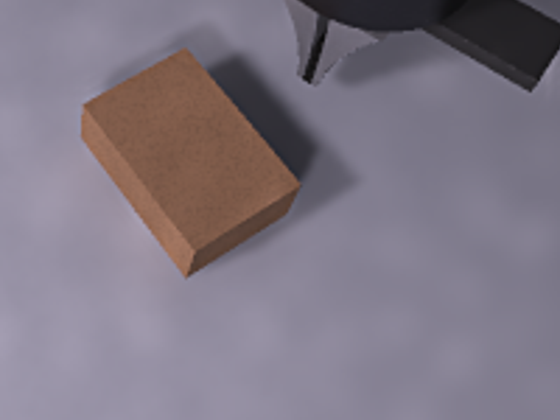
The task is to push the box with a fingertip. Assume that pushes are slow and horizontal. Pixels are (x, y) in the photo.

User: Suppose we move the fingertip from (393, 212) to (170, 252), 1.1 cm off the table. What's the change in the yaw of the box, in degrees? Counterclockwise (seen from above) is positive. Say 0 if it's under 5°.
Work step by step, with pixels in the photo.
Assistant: In the photo, it goes mostly left.
The center of mass is at (185, 159).
The push's line passes below the center of mass.
Pushing left, below the center of mass, turns it clockwise.
Answer: -39
